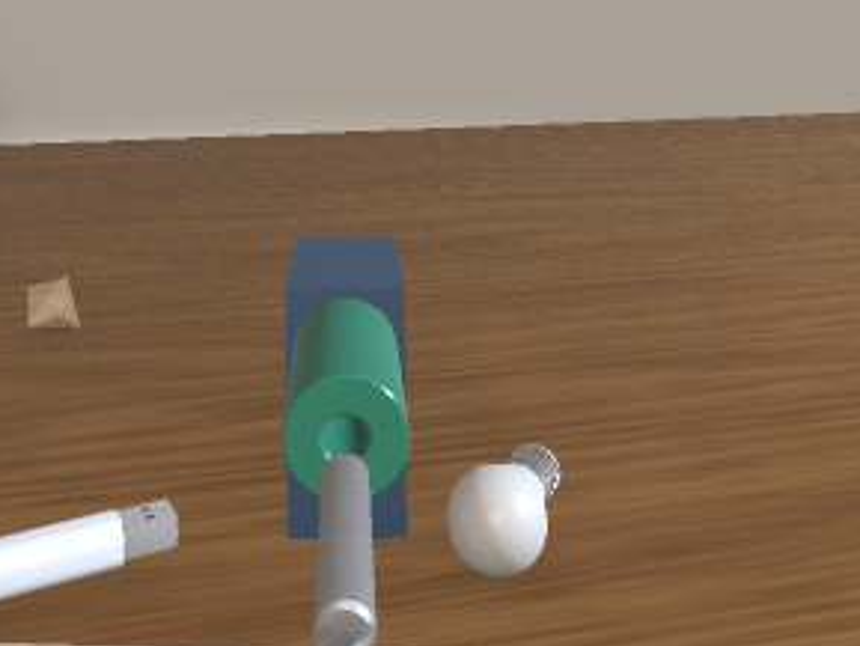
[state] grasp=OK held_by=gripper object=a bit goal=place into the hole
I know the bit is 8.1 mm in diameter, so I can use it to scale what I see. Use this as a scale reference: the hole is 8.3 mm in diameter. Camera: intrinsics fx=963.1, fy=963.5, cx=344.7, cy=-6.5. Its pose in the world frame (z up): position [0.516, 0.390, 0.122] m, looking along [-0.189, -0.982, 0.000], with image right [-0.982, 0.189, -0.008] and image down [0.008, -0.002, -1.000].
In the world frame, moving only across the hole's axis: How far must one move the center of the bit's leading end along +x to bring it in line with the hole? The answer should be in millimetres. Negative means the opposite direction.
-0.1

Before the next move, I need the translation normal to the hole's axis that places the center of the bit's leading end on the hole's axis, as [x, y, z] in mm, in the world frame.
[-0.1, 0.0, 1.8]

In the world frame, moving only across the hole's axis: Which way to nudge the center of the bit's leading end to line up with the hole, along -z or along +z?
+z

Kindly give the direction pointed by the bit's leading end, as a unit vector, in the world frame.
[-0.19, -0.98, 0.00]
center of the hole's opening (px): (345, 439)
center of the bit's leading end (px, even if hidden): (345, 475)
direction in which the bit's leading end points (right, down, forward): [0.00, 0.00, 1.00]
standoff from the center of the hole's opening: 9.2 mm
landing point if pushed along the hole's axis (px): (345, 449)
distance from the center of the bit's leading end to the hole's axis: 1.8 mm
